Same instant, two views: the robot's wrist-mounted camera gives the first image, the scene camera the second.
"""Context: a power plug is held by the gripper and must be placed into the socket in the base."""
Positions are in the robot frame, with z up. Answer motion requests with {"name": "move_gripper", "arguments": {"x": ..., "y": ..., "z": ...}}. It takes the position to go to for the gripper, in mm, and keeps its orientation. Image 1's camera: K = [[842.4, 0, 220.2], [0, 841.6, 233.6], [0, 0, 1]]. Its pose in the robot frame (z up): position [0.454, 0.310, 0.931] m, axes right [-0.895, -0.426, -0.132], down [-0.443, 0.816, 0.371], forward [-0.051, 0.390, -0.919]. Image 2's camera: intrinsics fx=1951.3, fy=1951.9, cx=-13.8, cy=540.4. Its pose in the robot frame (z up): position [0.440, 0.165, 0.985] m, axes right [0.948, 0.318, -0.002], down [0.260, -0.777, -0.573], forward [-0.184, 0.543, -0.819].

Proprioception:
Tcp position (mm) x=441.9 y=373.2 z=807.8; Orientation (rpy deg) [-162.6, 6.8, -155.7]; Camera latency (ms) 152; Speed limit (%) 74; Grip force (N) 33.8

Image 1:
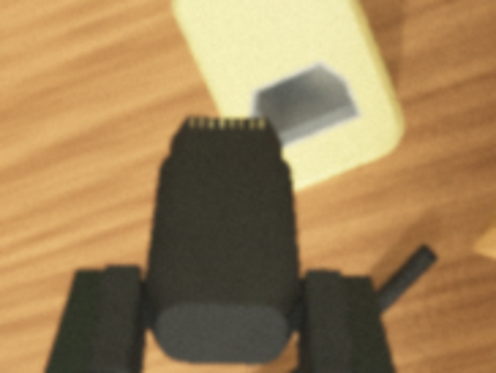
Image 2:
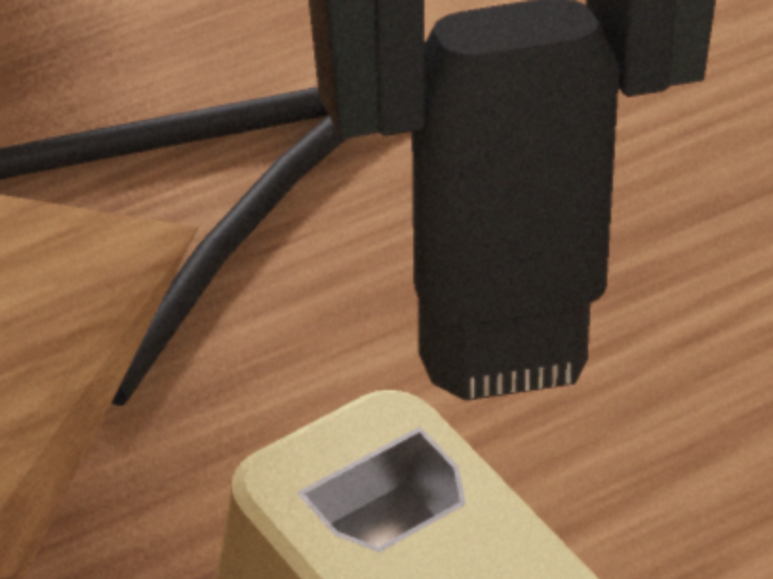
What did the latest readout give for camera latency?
152 ms

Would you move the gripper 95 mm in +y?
{"name": "move_gripper", "arguments": {"x": 441.9, "y": 468.2, "z": 807.8}}
